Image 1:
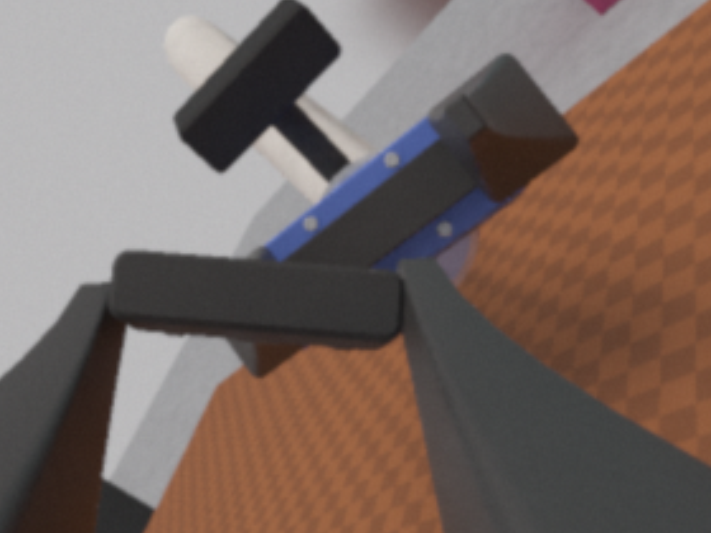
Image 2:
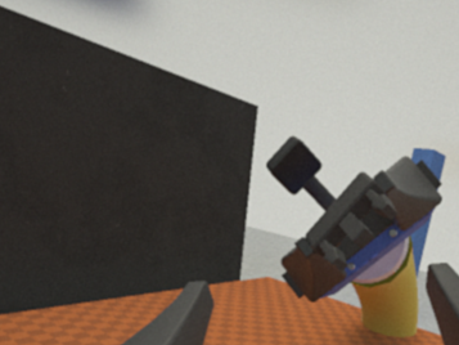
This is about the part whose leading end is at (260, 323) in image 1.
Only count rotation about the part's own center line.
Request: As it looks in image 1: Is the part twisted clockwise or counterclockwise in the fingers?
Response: Clockwise
